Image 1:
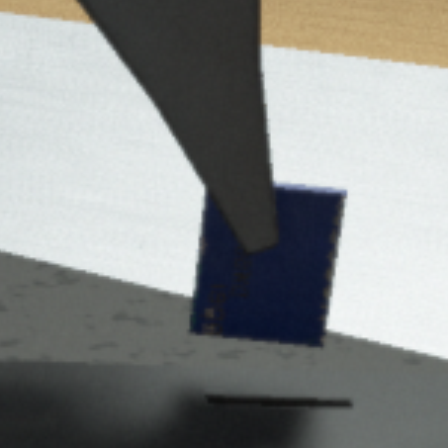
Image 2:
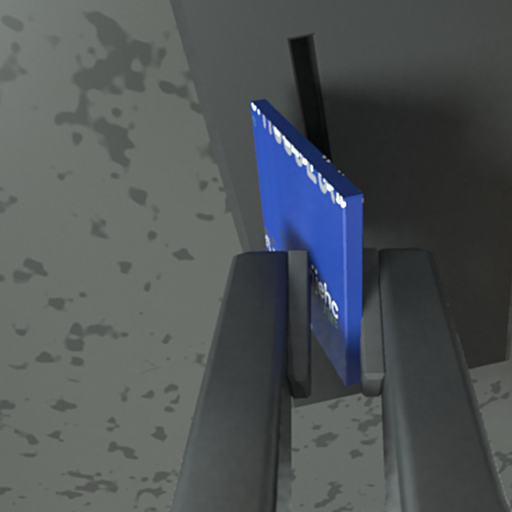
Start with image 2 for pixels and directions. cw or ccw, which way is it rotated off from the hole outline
cw
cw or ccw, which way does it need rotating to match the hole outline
ccw
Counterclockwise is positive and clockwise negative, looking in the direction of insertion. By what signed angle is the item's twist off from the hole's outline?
-7°
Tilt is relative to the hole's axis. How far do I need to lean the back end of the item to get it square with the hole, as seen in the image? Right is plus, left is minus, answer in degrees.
-13°
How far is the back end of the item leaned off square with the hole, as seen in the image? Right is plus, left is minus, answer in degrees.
13°
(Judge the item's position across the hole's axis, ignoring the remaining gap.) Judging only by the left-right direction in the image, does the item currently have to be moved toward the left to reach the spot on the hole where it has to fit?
No
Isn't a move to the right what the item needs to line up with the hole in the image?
Yes
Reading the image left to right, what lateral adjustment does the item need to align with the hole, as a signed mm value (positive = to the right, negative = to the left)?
+9.4 mm
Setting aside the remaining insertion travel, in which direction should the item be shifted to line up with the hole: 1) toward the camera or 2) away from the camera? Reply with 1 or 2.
1
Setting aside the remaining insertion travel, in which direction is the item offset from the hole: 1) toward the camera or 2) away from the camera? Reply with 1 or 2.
2
